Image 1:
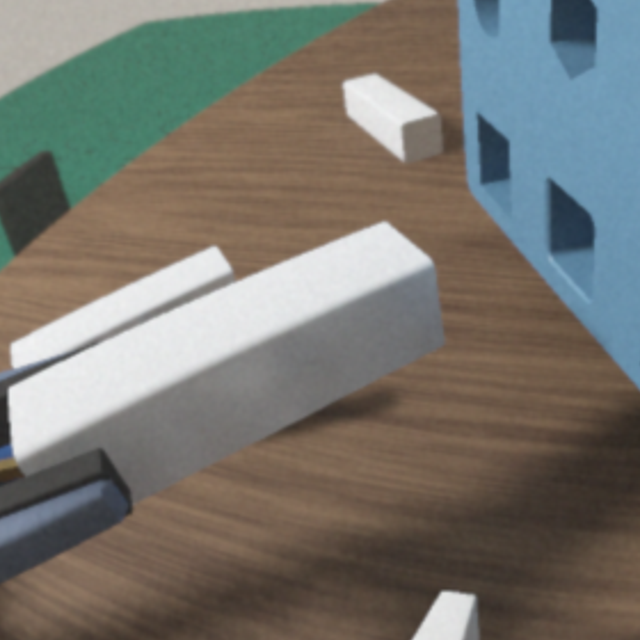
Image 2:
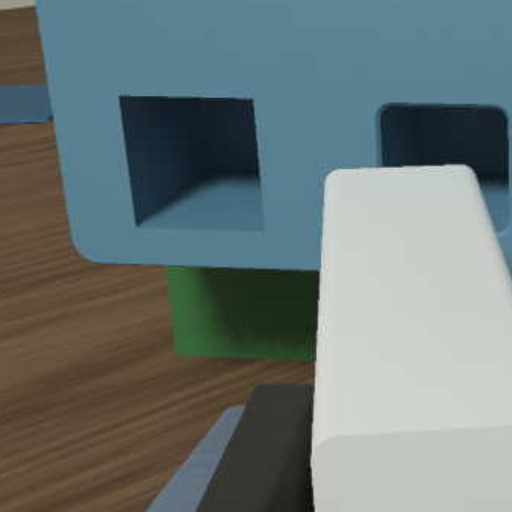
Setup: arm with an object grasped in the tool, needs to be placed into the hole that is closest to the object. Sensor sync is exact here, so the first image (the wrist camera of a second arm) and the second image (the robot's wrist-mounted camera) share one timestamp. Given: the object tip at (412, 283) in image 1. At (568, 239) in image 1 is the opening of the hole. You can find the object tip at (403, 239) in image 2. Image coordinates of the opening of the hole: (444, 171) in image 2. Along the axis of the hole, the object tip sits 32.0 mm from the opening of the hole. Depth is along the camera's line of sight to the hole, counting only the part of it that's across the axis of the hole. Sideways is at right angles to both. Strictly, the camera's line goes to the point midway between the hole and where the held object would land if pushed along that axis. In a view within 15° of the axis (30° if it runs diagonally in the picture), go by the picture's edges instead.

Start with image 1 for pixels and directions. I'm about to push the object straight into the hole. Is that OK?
Not yet. Tilt the object's tail end 7° toward the top of the picture and 11° to the far side, pivoting on its tip. Then guide it straight in.
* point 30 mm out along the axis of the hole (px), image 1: (422, 280)
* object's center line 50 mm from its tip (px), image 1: (157, 403)
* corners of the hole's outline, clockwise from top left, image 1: (546, 176), (593, 219), (590, 305), (547, 256)
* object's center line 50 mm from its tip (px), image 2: (426, 408)
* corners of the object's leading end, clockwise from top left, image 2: (323, 170), (476, 164), (479, 304), (333, 312)
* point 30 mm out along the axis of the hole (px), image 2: (405, 234)
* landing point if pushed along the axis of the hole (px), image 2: (445, 171)
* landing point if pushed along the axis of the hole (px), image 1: (568, 240)
